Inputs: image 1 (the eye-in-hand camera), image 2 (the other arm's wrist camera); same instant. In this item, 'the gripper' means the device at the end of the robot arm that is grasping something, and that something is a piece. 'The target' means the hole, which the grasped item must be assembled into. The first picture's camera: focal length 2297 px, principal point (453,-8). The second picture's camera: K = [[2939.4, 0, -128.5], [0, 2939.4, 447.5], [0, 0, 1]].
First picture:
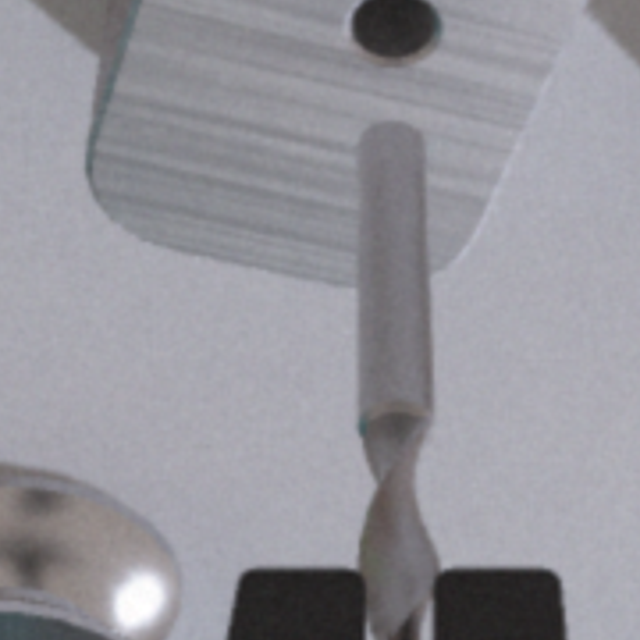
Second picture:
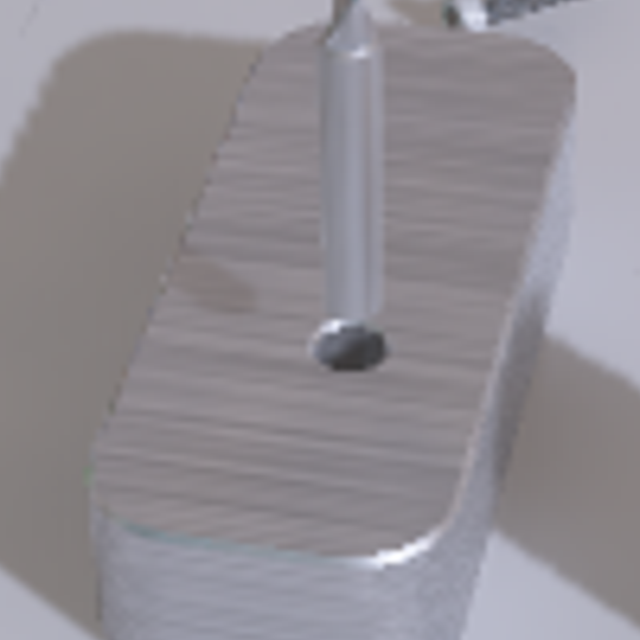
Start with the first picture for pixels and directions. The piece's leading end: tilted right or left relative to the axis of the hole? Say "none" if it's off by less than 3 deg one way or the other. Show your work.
Leading end at (391,142)
30 mm back along its center line: (396,424)
If it were straight, that would be at (396,424)
The difference has a component of 0.0 px right
At about 14.44 px/mm, that's 0.0 / 14.44 = 0.0 mm
Its back end leans asin(0.0 / 30) = 0° that way
Answer: none

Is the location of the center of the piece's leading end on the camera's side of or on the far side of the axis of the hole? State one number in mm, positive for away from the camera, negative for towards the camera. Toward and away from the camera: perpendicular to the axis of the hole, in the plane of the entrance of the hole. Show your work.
The first picture: leading end at (391,142), hole at (393,29)
The second picture: leading end at (352,308), hole at (350,345)
Let g be the gap along the axis, d the offset away from the first picture's camera, and s the offset to the right in the first picture
s ≈ -0.3 mm
In the first picture it looks 9.0 mm out along the axis: 0.61 g + 0.79 d = 9.0
In the second picture it looks 3.4 mm out along the axis: 0.76 g - 0.65 d + 0.07 s = 3.4
Solving: g = 8.6 mm, d = 4.8 mm
Answer: 4.8
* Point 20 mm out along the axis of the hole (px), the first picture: (396,193)
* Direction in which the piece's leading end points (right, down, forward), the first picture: [-0.03, -0.60, 0.80]
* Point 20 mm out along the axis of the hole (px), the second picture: (348,180)
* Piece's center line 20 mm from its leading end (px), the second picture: (349,137)
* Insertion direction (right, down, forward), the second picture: [0.12, 0.74, 0.66]
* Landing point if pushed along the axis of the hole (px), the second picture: (353,377)
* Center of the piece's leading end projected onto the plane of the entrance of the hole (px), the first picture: (390,74)

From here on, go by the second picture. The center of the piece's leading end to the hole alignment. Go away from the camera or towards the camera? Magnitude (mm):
4.8 mm away

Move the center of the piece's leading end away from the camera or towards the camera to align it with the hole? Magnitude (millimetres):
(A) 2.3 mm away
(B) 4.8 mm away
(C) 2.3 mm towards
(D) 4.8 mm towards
B
